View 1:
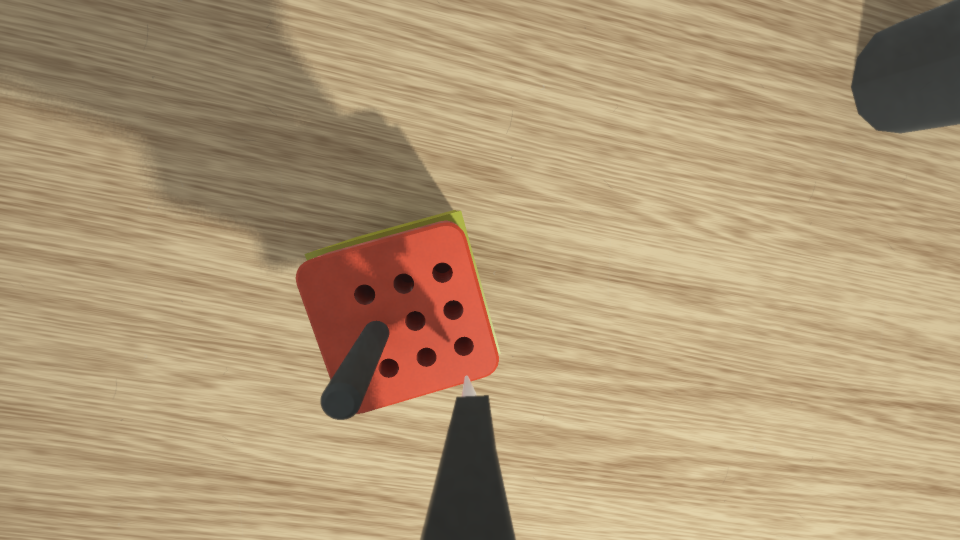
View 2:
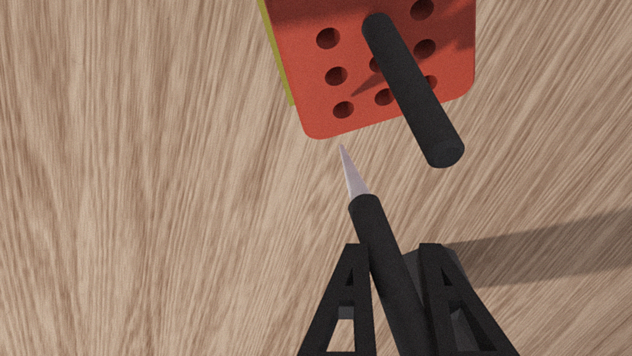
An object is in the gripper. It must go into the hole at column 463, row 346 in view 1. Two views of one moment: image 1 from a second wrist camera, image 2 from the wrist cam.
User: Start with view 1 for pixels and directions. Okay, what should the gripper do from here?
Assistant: Move the object 0.6 mm right and 4.0 mm toward the camera. Then push it straight in.

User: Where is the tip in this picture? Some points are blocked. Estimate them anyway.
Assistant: (466, 377)

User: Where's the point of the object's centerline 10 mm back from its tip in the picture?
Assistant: (468, 394)

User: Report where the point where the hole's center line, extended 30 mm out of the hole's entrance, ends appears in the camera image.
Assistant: (471, 391)

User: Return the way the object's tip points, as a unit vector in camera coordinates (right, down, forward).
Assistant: [-0.08, -0.15, 0.99]

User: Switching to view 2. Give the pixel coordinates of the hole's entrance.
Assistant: (343, 109)

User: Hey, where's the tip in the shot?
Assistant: (341, 145)

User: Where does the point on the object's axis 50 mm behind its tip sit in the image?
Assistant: (411, 330)

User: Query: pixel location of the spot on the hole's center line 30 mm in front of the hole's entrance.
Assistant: (378, 196)

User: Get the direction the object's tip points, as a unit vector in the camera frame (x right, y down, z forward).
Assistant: [-0.23, -0.70, 0.67]

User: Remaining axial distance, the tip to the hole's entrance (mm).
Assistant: 12.9 mm

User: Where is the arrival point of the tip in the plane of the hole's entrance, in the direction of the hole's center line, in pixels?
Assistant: (328, 111)

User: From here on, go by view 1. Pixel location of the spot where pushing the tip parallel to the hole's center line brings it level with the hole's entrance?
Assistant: (463, 359)

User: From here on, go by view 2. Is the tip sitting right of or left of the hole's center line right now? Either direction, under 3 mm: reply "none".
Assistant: left

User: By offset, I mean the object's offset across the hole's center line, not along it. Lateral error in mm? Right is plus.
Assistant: -3.7 mm
